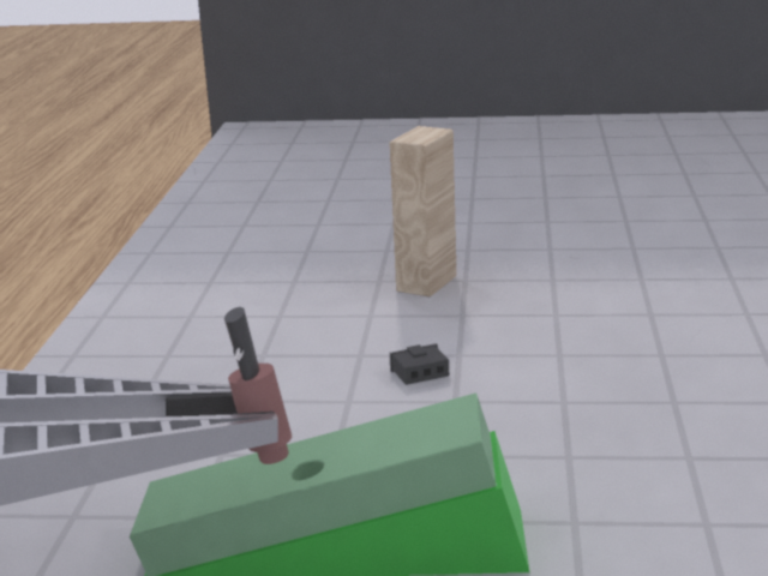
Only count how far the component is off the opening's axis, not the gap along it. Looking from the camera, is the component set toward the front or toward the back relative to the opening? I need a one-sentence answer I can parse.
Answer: It is set toward the front.
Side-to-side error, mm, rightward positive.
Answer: -8.3 mm
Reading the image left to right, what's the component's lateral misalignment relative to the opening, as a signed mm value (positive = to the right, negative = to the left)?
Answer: -8.3 mm
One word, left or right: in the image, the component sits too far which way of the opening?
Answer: left
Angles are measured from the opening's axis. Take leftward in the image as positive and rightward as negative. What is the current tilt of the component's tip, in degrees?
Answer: 6°
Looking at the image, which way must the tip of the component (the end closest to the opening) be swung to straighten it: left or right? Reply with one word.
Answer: right
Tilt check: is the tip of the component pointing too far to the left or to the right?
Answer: left
